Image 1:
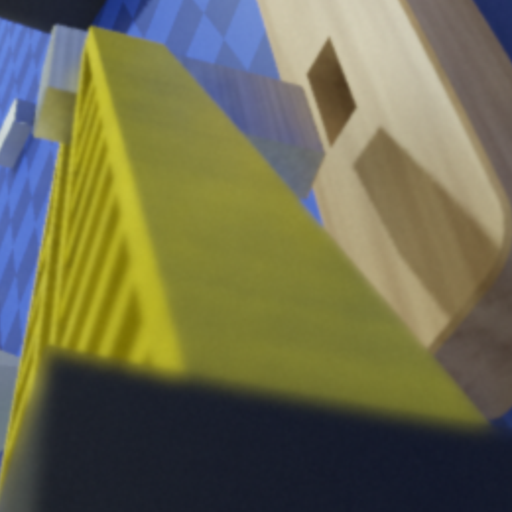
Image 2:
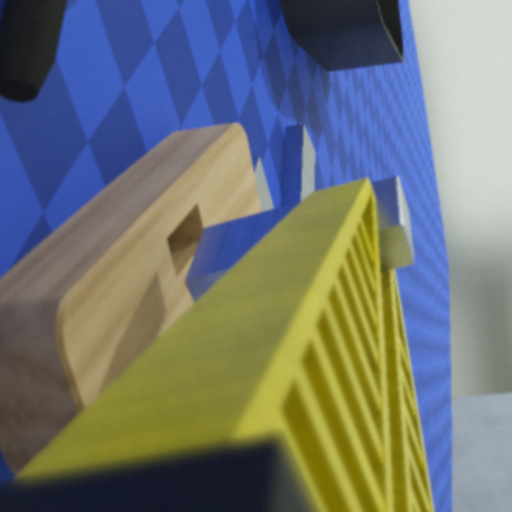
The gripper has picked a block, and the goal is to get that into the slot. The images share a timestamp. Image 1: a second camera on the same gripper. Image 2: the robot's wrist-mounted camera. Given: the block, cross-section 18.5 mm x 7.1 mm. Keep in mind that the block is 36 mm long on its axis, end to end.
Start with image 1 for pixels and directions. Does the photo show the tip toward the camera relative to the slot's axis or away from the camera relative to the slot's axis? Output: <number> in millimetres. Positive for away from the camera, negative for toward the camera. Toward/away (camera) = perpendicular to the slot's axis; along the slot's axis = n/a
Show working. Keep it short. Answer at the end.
Image 1: tip at (306, 140), slot at (330, 89)
Image 2: tip at (201, 270), slot at (187, 238)
Let g be the gap along the axis, d the offset away from image 1's camera, and s the offset downward in image 1
s ≈ 7.8 mm
In image 1 it looks 0.8 mm out along the axis: 0.91 g + 0.43 d - 0.01 s = 0.8
In image 2 it looks 5.6 mm across the axis (down is positive): -0.76 d - 0.65 s = 5.6
Solving: g = 7.6 mm, d = -14.0 mm
So: -14.0
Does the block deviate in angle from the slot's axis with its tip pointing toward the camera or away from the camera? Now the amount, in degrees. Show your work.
If it were straight, the block would be seen about 65° from end-on
It's seen about 73° from end-on
Its back end leans 73 - 65 = 8° away from the camera, so its tip points toward the camera
So: 8 degrees toward
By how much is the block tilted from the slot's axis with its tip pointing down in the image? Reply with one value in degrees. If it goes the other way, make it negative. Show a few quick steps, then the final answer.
Tip at (306, 140)
30 mm back along its center line: (85, 87)
If it were straight, that would be at (94, 72)
The difference has a component of 18.4 px down in the image
At about 7.97 px/mm, that's 18.4 / 7.97 = 2.3 mm
Its back end leans asin(2.3 / 30) = 4° that way, so its tip points up in the image
So: -4
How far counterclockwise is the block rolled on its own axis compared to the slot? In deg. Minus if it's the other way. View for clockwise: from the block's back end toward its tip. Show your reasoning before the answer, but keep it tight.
Across its tip, its midline runs from (297, 163) to (315, 117)
Matched to the slot, that would run from (296, 161) to (315, 119)
So it's rolled about 6° counterclockwise
So: 6
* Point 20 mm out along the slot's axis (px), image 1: (208, 47)
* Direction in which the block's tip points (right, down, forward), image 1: [0.97, 0.23, 0.10]
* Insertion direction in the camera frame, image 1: [0.93, 0.29, 0.23]
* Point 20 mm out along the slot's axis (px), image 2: (289, 227)
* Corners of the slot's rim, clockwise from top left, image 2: (197, 202), (205, 238), (176, 278), (166, 238)
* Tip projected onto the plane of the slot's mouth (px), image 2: (159, 274)
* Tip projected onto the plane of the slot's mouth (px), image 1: (354, 156)
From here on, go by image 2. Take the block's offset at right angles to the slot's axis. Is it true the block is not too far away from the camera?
Yes
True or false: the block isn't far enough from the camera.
True
